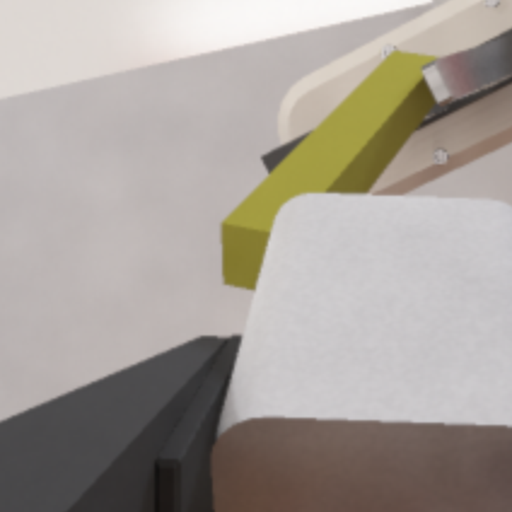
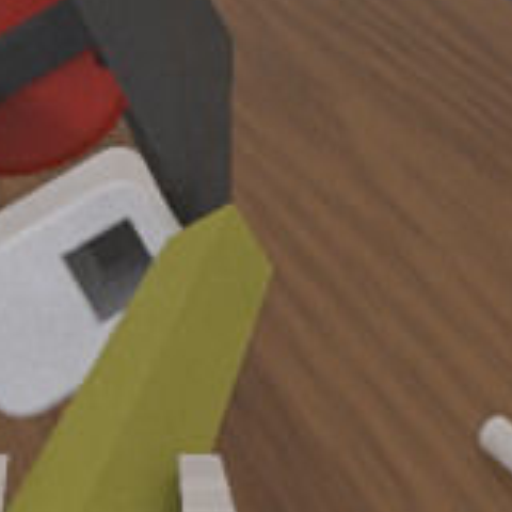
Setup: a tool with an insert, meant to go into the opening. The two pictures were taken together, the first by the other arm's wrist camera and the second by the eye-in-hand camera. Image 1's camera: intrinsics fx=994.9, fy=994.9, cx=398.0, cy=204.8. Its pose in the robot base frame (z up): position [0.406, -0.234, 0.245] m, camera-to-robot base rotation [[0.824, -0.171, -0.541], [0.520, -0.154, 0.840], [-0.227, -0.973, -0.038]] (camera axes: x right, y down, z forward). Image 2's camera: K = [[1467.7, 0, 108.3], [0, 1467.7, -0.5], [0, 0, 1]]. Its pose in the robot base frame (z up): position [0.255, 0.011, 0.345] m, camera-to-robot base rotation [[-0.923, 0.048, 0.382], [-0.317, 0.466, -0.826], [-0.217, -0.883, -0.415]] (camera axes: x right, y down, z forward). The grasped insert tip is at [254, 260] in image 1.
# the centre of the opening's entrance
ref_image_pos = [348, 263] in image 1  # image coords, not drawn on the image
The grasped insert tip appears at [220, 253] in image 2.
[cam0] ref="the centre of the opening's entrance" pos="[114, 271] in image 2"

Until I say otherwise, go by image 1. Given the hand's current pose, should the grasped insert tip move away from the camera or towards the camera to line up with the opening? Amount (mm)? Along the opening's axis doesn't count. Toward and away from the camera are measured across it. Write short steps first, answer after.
Tip at [254, 260], opening at [348, 263]
Gap along the axis ≈ 6.0 mm
Pushed straight in, it lands at [247, 284]
Its miss has a component of 40.4 px away from the camera
Scale that way ≈ 6.5 px/mm
Offset = 40.4 / 6.5 = 6.2 mm
So: 6.2 mm towards
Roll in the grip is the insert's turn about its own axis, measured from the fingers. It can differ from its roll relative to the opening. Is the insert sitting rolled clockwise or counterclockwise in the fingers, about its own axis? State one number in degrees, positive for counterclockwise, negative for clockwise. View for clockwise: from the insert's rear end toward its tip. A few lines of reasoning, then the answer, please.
Across its tip, its midline runs from [221, 254] to [288, 267]
Square in the fingers, that would run from [227, 271] to [282, 249]
So it's rolled about 32° counterclockwise
So: 32
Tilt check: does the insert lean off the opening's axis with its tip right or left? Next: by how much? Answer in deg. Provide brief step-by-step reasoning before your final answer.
Tip at [254, 260]
50 mm back along its center line: [368, 129]
If it were straight, that would be at [295, 118]
The difference has a component of 73.9 px right
At about 5.56 px/mm, that's 73.9 / 5.56 = 13.3 mm
Its rear end leans asin(13.3 / 50) = 15° that way, so its tip points left
So: 15 deg left
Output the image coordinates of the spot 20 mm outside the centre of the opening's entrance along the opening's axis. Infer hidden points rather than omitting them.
[357, 192]
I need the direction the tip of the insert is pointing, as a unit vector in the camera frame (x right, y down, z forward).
[-0.29, 0.42, -0.86]
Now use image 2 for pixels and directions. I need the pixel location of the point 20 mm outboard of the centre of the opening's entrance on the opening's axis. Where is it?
[115, 303]
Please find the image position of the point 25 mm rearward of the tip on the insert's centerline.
[186, 325]
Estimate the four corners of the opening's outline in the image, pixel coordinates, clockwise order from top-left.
[61, 257], [128, 217], [168, 285], [101, 325]
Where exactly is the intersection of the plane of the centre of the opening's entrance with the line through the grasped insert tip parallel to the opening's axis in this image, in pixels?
[216, 245]
